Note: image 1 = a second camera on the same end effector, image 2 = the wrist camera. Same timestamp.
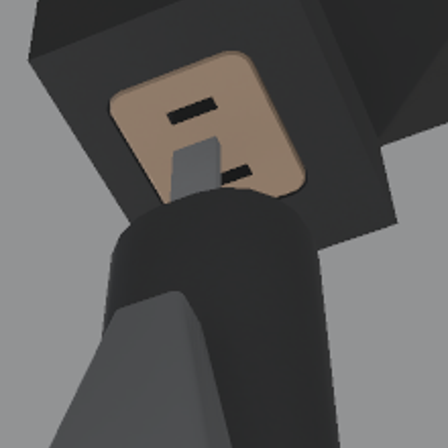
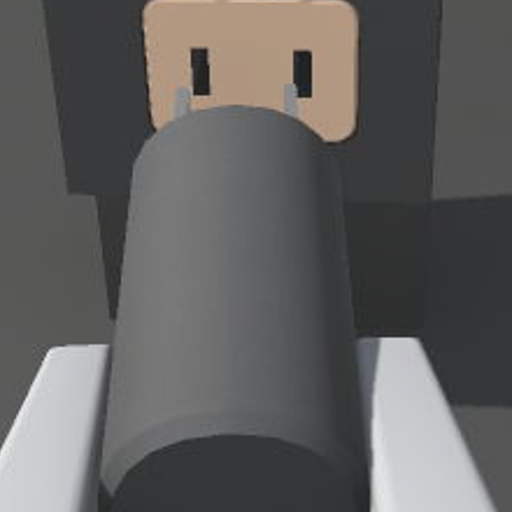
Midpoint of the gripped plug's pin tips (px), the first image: (215, 182)
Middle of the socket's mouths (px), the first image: (210, 144)
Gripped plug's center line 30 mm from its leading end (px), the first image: (214, 325)
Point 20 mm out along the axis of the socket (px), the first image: (214, 237)
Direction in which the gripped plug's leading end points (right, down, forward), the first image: [-0.01, -0.57, 0.82]
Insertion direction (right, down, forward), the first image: [-0.04, -0.64, 0.77]
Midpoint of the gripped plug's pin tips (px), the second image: (237, 106)
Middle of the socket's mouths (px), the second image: (251, 73)
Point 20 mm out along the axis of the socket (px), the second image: (237, 168)
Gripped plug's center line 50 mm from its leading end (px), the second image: (235, 412)
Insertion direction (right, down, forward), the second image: [0.08, -0.58, 0.81]
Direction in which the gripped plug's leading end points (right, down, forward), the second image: [-0.01, -0.57, 0.82]
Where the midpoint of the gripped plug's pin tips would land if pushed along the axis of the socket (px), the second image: (242, 73)
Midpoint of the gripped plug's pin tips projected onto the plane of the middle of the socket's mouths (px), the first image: (213, 150)

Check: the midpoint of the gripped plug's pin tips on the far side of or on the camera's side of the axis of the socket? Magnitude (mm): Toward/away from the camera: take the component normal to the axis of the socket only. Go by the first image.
Far side, 1.0 mm

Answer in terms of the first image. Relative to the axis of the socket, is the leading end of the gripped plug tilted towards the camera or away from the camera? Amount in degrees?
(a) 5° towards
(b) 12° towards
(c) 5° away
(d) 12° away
c

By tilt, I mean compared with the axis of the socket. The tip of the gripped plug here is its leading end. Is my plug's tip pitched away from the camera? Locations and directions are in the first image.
Yes.

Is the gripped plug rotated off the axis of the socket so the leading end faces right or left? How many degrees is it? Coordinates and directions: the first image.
Right, 2°

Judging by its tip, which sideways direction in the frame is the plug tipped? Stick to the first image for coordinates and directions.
Right

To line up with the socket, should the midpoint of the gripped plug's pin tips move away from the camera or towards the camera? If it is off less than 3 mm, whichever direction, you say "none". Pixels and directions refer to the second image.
none
